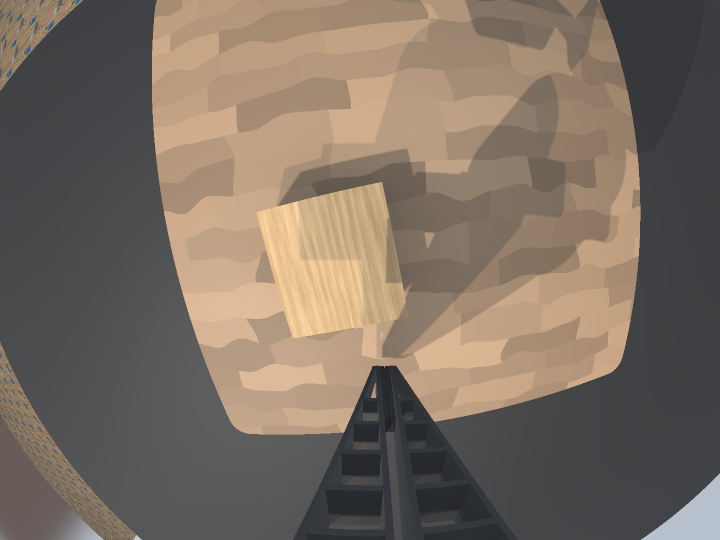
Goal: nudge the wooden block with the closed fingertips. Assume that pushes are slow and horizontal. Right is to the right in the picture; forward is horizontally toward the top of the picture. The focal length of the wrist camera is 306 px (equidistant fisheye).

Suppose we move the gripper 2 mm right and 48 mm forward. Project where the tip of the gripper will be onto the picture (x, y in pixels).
(392, 278)

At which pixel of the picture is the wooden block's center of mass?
(336, 257)

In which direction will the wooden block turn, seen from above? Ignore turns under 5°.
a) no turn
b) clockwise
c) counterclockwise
c

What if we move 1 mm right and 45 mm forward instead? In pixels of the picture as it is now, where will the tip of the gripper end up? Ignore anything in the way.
(389, 286)

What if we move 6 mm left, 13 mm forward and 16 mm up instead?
(372, 367)

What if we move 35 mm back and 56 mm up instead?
(386, 507)

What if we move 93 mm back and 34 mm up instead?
(379, 524)

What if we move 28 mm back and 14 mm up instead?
(383, 431)

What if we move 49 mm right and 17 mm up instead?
(489, 387)
